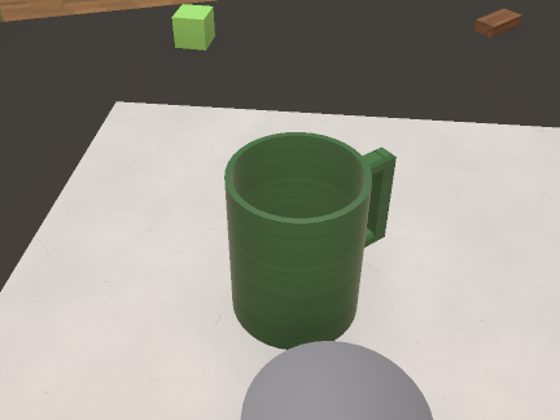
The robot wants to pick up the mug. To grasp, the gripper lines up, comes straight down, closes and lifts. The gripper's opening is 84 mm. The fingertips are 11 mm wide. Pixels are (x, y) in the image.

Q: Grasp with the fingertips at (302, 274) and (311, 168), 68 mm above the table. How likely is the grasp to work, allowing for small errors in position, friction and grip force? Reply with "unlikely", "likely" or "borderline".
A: likely
